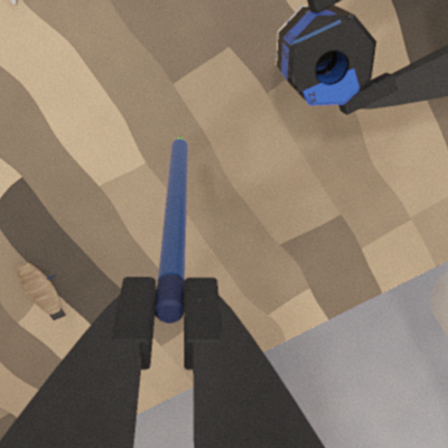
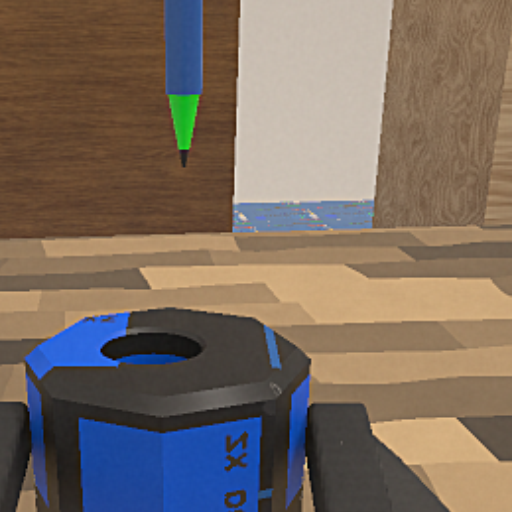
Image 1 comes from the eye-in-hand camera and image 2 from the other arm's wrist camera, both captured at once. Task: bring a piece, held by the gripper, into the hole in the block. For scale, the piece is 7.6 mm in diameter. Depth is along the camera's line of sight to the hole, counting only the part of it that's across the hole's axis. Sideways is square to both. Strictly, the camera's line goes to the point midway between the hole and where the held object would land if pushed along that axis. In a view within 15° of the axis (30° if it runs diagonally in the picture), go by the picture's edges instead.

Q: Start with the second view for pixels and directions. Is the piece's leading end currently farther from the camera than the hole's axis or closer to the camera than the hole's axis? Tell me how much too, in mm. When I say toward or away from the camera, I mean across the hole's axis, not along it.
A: 75 mm farther

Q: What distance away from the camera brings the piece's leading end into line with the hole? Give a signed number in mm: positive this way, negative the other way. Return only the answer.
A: -75

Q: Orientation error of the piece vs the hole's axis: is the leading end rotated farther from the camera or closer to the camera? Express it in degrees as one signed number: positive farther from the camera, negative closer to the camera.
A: -1

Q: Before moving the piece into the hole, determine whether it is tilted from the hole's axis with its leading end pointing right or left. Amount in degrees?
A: 0 degrees
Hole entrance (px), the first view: (332, 68)
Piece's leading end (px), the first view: (180, 136)
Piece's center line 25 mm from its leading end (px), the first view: (179, 155)
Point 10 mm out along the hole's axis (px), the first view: (337, 73)
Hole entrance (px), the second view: (151, 344)
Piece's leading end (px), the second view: (184, 166)
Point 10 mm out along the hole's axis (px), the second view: (150, 278)
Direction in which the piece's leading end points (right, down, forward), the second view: [0.01, 0.91, 0.42]
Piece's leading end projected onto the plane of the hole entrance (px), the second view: (184, 227)
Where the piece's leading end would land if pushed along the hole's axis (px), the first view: (180, 128)
